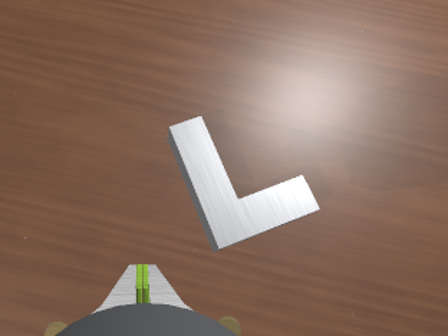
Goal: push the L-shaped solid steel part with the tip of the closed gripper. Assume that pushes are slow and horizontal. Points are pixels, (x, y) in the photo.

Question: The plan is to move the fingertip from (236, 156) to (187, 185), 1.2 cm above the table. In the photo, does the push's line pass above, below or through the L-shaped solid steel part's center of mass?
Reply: Above it

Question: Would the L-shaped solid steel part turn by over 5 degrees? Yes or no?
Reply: Yes
